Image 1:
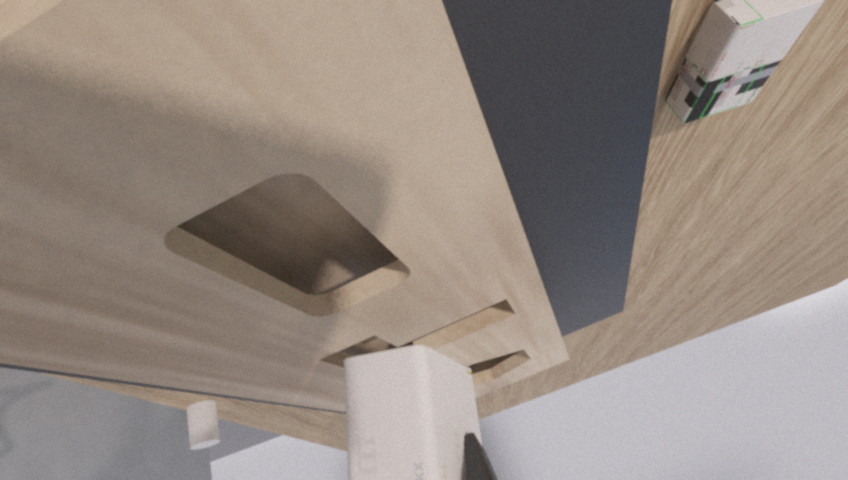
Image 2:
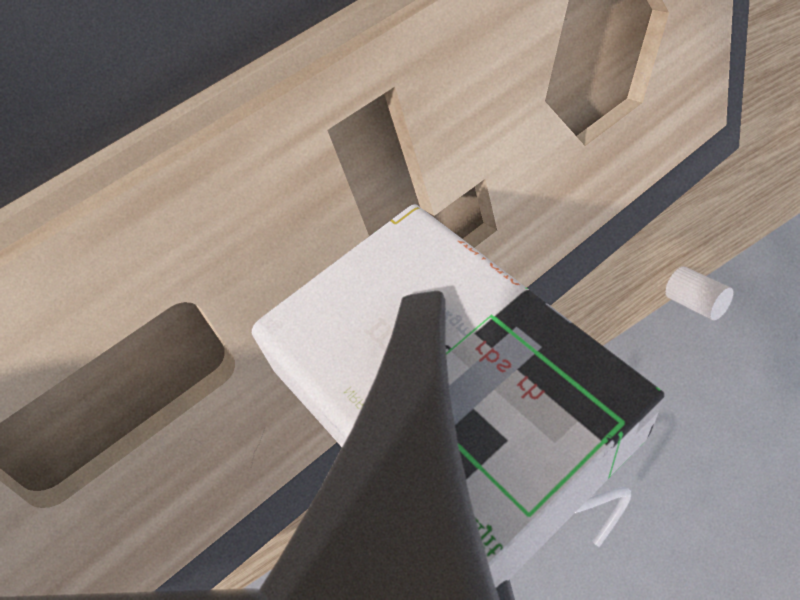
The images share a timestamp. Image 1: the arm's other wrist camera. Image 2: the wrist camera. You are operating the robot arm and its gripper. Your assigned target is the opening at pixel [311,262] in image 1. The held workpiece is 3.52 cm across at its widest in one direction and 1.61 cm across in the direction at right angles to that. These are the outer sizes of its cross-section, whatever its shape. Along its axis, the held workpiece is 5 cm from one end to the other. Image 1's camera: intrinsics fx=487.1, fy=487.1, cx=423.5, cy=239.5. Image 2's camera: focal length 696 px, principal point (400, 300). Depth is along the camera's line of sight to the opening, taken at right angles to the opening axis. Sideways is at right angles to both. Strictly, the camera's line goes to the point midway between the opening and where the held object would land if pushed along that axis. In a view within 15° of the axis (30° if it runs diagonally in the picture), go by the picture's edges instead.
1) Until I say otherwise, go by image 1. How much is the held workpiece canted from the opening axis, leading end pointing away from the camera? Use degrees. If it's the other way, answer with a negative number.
-5
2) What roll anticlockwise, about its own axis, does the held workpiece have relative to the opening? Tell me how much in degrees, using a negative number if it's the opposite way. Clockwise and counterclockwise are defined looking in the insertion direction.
+1
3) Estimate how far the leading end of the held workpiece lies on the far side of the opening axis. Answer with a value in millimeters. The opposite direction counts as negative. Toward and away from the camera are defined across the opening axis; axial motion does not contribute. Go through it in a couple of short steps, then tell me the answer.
Image 1: leading end at (414, 364), opening at (311, 262)
Image 2: leading end at (346, 288), opening at (116, 405)
Let g be the gap along the axis, d the offset away from image 1's camera, and s the offset to the right in image 1
s ≈ 11.8 mm
In image 1 it looks 25.7 mm out along the axis: 0.87 g + 0.49 d - 0.05 s = 25.7
In image 2 it looks 40.1 mm across the axis (right is positive): 0.98 d + 0.18 s = 40.1
Solving: g = 8.4 mm, d = 38.8 mm
=> +38.8
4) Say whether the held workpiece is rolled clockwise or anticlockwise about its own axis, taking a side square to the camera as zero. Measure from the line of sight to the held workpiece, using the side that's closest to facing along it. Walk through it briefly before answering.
Across its leading end, its midline runs from (379, 370) to (451, 357)
Square to the camera, that would run from (376, 368) to (453, 359)
So it's rolled about 20° anticlockwise
=> anticlockwise
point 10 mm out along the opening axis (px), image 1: (327, 325)
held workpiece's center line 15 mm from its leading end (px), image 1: (422, 441)
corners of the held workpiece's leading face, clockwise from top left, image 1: (339, 358), (422, 342), (472, 368), (409, 379)
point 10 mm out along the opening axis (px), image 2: (138, 441)
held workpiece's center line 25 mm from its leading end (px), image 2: (446, 381)
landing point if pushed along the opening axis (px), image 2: (320, 268)
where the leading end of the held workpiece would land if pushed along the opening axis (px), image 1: (402, 327)
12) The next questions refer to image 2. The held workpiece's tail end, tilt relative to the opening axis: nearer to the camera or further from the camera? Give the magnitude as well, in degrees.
13° further
